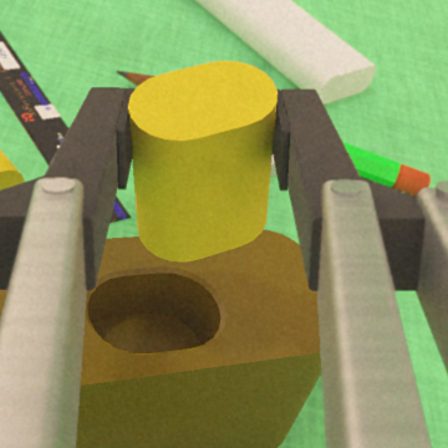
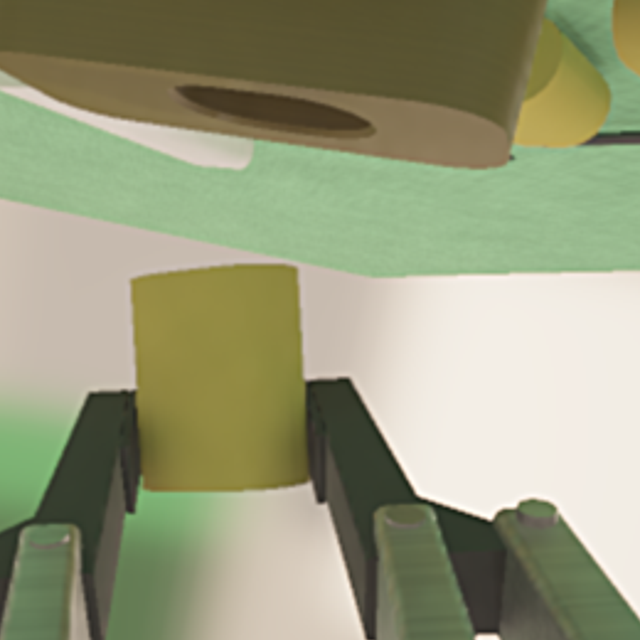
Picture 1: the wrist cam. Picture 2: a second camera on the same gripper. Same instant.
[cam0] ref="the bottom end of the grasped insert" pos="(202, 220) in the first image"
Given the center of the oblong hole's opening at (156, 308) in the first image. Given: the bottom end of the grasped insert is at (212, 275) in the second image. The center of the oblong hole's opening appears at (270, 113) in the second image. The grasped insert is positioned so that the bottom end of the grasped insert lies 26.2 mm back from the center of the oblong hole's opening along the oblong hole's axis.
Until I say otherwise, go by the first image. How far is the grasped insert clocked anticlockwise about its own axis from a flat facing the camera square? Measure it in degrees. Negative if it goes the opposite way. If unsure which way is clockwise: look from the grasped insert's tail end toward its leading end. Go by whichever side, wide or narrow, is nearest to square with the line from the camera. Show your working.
Across its leading end, its midline runs from (140, 238) to (262, 202)
Square to the camera, that would run from (137, 219) to (267, 220)
So it's rolled about 22° anticlockwise
So: +22
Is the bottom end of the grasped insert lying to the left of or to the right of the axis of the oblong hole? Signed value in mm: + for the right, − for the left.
+3.0
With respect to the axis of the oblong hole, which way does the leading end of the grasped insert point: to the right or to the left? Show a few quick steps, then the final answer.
Leading end at (202, 220)
30 mm back along its center line: (203, 116)
If it were straight, that would be at (242, 110)
The difference has a component of 34.6 px to the left
At about 5.19 px/mm, that's 34.6 / 5.19 = 6.7 mm
Its tail end leans asin(6.7 / 30) = 13° that way, so its leading end points to the right
So: right
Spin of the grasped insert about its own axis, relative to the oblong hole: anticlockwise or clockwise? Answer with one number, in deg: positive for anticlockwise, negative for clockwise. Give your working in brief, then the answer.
Across its leading end, its midline runs from (140, 238) to (262, 202)
Matched to the oblong hole, that would run from (139, 236) to (263, 204)
So it's rolled about 3° anticlockwise
So: +3
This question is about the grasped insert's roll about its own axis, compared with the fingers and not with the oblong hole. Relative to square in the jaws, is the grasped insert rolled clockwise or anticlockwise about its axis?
anticlockwise
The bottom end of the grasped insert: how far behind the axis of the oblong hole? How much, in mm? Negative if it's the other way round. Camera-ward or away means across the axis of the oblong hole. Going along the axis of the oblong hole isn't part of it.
+4.2
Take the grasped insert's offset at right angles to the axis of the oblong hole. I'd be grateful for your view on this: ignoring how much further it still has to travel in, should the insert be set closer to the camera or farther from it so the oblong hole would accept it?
closer
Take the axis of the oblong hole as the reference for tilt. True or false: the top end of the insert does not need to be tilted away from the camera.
False
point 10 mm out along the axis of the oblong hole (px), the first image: (166, 279)
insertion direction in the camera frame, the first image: [-0.27, 0.77, 0.58]
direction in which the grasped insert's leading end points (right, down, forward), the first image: [-0.02, 0.72, 0.69]
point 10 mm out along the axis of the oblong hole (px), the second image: (257, 178)
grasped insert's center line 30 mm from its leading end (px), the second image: (223, 457)
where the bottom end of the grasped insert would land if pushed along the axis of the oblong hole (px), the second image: (245, 112)
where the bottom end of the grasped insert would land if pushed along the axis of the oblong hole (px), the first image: (173, 299)
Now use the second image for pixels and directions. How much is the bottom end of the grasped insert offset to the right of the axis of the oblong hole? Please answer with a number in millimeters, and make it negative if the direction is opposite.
-3.9
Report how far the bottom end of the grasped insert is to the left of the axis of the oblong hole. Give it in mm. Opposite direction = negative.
+3.9
